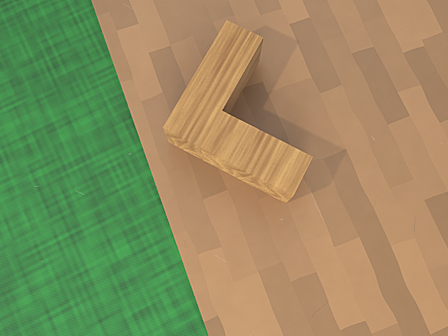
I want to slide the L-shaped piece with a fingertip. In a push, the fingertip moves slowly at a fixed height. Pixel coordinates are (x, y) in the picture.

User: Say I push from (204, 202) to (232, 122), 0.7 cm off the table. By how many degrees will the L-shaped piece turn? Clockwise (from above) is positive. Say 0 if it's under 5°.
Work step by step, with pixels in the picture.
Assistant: In the picture, it goes mostly up.
The center of mass is at (231, 119). Projected to the push's height, it's at (231, 124).
The push's line passes through the center of mass.
Pushing up, through the center of mass, slides it with almost no turn.
Answer: 0
